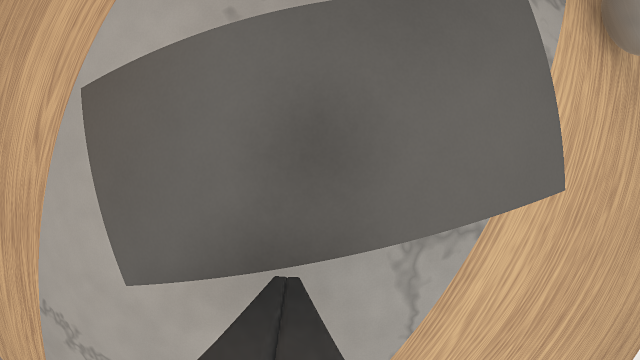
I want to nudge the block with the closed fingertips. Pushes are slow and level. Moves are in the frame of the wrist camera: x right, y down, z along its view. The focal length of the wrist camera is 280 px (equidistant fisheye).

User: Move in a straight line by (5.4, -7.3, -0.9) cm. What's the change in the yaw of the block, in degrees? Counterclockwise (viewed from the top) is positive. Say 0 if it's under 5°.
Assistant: 23
